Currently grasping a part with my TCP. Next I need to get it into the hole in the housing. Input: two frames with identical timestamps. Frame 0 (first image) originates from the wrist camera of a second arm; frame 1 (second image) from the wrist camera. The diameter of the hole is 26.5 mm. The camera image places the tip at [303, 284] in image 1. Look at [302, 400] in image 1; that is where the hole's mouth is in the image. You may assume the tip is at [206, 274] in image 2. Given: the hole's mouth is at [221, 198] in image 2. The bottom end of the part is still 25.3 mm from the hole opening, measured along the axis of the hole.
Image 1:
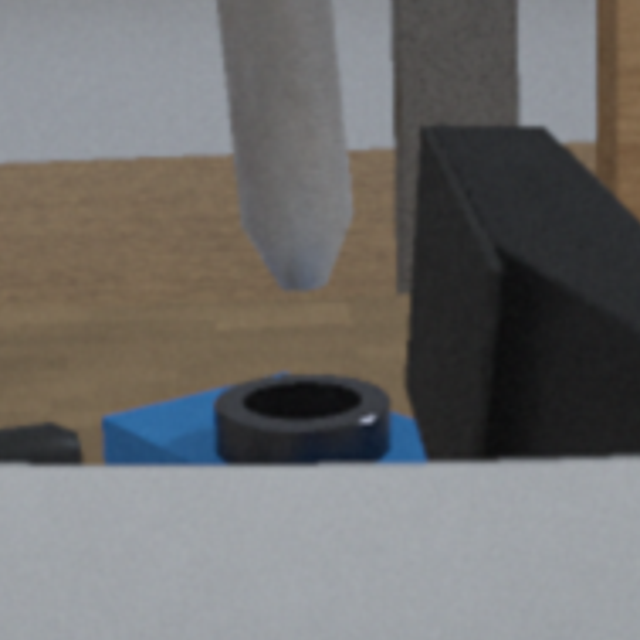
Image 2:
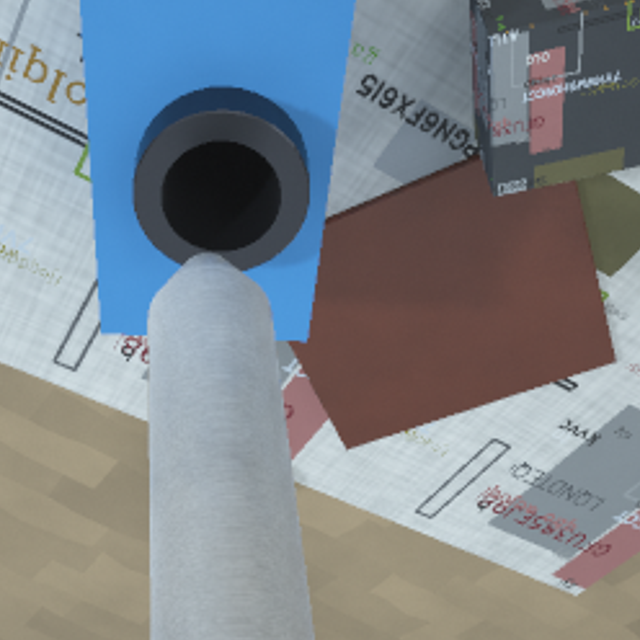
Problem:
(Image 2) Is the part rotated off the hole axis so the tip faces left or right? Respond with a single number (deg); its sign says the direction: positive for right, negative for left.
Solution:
-4

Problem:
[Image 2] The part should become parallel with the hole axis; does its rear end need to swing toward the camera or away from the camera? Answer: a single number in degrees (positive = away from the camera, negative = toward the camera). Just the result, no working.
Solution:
-2

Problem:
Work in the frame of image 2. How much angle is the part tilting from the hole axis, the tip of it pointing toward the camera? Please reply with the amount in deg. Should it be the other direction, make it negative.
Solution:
2

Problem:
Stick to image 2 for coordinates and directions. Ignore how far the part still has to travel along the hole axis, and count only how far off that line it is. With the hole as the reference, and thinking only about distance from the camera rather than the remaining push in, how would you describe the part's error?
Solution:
Further from the camera than the target

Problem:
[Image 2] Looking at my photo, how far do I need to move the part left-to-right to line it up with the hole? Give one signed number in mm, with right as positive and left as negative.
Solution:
+2.6 mm
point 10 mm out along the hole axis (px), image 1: [301, 356]
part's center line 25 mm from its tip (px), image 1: [292, 171]
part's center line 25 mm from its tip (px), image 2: [212, 355]
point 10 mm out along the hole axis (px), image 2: [220, 224]
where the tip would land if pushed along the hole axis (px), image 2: [208, 206]
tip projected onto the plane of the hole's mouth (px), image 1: [306, 395]

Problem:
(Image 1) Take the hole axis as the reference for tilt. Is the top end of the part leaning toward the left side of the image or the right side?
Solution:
Left side

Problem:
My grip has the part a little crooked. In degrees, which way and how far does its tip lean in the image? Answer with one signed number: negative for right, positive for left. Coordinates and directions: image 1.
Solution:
-4°
